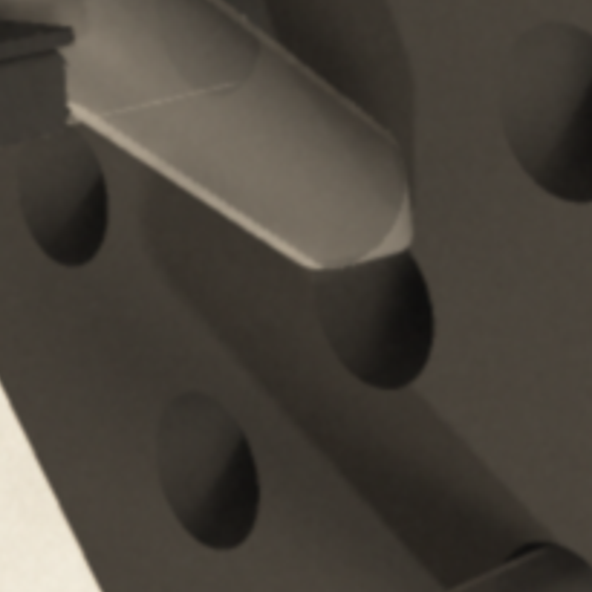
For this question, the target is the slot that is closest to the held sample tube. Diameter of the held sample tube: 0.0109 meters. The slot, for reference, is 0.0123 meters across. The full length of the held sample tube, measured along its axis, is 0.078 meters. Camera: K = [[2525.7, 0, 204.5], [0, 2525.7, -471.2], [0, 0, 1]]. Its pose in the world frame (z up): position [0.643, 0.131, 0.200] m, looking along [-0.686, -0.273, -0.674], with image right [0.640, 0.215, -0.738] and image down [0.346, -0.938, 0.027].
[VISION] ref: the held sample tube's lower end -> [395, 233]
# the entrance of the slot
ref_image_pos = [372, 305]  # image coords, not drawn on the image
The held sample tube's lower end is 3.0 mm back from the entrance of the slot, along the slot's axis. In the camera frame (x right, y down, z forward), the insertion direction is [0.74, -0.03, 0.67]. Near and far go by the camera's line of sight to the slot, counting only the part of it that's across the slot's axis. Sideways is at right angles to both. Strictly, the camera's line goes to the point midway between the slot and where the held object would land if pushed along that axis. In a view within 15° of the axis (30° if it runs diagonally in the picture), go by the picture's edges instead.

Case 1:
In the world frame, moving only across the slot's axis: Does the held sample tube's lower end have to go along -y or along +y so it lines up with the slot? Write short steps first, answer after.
Move down in the image ≈ 4.2 mm, along [0.70, -0.71, 0.00]
Move farther from the camera ≈ 7.7 mm, along [-0.71, -0.70, 0.00]
y: 4.2 × -0.71 + 7.7 × -0.7 = -8.4 mm
=> -y
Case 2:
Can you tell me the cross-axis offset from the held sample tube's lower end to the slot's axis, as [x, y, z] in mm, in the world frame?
[-2.5, -8.4, 0.0]
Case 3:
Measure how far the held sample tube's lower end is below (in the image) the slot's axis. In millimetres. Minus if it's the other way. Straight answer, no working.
-4.2
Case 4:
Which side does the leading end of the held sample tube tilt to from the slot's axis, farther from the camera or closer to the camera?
farther
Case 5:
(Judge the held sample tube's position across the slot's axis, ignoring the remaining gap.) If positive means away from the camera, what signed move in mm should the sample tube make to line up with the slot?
+7.7 mm
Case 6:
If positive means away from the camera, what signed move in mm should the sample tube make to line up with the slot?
+7.7 mm
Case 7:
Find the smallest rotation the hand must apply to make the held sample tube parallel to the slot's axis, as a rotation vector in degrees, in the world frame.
[35, 0, 0]
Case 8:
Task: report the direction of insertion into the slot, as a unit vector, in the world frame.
[0.00, 0.00, -1.00]
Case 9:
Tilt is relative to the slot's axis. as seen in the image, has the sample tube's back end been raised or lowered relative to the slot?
it's been raised.
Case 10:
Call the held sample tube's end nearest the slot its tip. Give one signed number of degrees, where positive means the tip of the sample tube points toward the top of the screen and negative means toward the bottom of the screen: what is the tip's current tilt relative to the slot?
-24
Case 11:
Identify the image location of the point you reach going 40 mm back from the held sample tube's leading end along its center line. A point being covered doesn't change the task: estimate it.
[112, 29]
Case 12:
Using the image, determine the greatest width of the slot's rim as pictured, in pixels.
174 px
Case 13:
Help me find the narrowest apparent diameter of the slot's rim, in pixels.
113 px
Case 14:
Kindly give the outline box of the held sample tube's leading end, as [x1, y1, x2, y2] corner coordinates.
[378, 215, 412, 252]
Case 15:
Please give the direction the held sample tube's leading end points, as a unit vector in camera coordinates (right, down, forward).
[0.48, 0.51, 0.71]
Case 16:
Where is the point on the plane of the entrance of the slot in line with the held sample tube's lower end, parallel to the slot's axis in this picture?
[423, 225]
